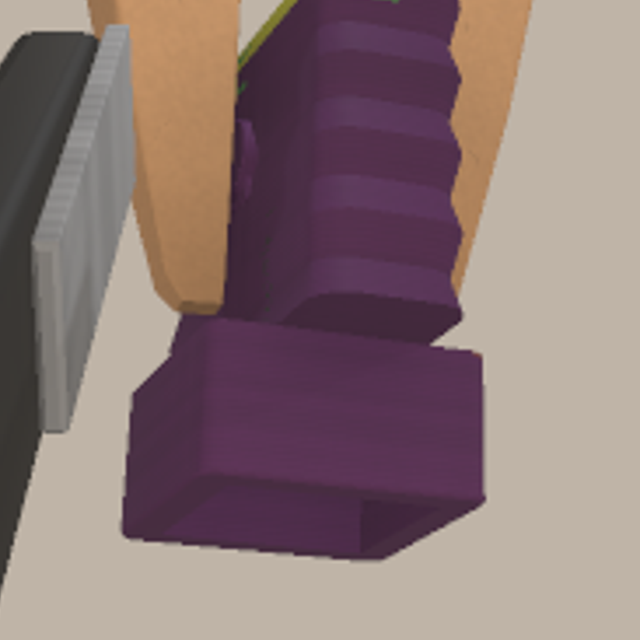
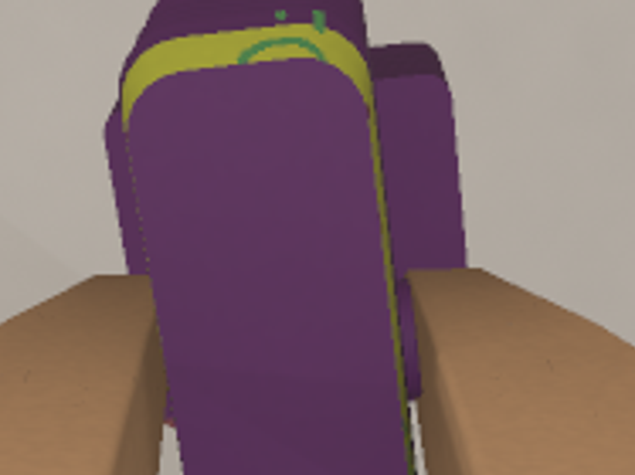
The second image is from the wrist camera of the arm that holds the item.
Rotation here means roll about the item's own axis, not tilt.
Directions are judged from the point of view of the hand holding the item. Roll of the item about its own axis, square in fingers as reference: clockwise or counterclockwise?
counterclockwise
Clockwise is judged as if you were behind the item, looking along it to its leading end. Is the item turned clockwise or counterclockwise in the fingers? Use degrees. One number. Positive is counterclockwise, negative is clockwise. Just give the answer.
6
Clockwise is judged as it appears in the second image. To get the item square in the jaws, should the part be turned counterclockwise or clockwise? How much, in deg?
clockwise, 6°
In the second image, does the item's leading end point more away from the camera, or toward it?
away
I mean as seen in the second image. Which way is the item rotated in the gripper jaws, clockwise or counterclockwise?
counterclockwise
